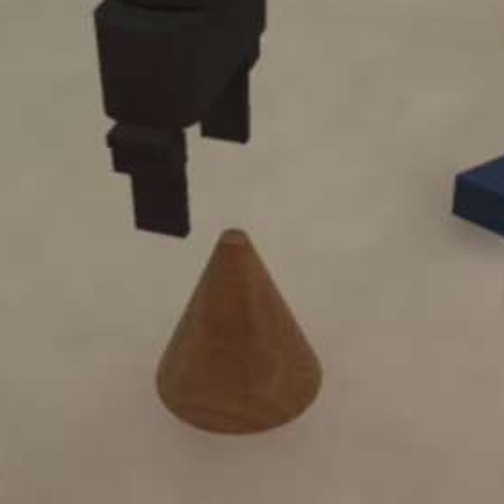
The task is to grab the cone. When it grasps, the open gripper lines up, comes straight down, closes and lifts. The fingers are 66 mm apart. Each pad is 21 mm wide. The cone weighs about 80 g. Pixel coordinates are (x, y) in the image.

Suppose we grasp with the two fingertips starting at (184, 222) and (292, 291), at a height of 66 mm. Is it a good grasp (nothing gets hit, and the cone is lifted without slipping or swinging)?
Yes
